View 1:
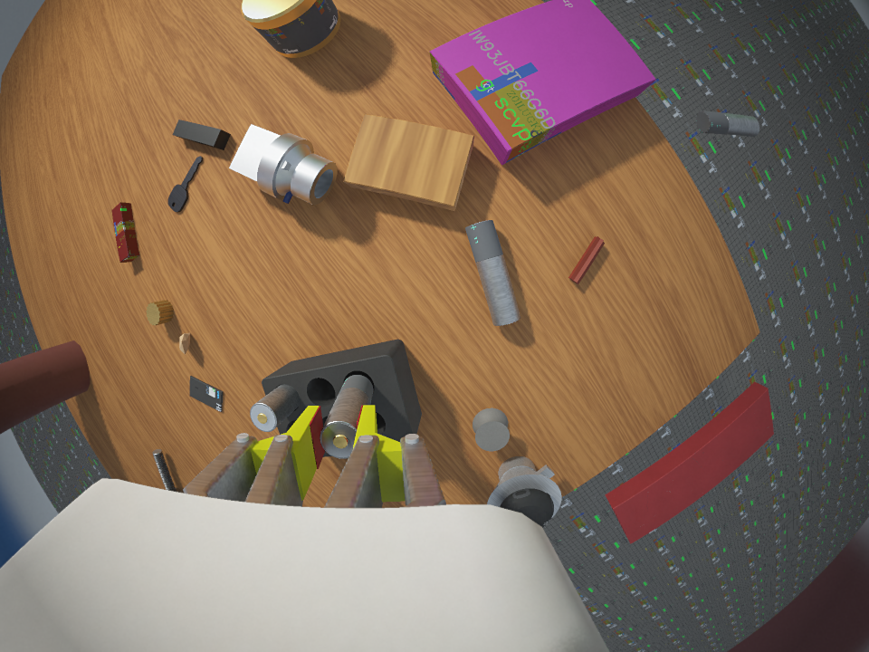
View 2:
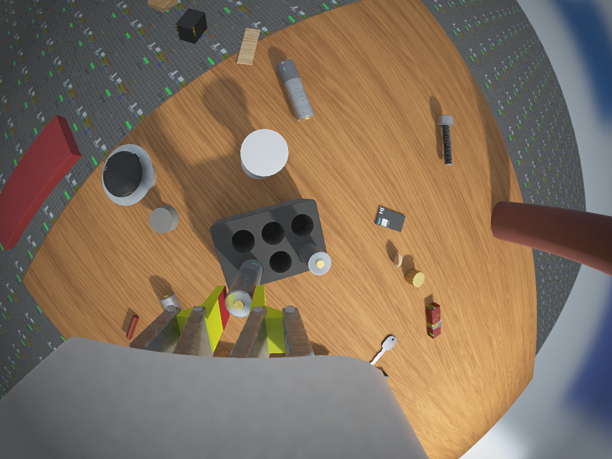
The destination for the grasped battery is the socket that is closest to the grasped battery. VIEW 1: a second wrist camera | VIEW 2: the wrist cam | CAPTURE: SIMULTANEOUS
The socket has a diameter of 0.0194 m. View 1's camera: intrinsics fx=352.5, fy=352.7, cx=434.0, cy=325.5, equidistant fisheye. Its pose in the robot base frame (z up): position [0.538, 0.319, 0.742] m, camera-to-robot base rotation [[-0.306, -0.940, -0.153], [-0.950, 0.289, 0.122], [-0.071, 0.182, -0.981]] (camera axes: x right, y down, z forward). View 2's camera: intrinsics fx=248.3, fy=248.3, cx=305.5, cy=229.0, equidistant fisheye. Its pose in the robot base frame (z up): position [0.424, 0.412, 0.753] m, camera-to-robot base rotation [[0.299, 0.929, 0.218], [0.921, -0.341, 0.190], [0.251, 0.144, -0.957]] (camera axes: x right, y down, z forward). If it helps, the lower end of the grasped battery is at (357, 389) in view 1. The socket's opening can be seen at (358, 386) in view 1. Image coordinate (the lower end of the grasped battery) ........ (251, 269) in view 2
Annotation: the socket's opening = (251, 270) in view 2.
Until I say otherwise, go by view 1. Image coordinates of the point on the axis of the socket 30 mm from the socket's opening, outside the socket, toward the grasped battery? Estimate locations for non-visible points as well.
(343, 405)
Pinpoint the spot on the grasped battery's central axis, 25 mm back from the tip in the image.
(352, 405)
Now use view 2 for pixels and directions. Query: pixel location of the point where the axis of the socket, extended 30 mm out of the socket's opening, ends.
(253, 282)
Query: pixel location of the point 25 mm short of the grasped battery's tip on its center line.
(247, 280)
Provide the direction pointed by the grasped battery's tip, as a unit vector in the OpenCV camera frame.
[-0.09, -0.17, 0.98]
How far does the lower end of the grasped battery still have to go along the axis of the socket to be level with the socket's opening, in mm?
2 mm
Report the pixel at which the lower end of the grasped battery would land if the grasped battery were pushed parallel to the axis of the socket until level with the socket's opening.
(251, 268)
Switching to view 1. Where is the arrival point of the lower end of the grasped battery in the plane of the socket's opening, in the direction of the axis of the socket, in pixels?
(358, 388)
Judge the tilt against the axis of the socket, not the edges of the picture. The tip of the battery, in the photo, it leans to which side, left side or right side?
left
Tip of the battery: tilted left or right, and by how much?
Left by 9.3°
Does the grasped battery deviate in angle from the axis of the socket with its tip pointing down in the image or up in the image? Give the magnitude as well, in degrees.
1.0 degrees down
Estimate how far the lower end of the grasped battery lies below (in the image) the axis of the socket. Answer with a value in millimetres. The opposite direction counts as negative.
1
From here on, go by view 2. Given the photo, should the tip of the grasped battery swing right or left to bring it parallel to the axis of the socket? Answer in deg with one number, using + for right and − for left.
-9.3
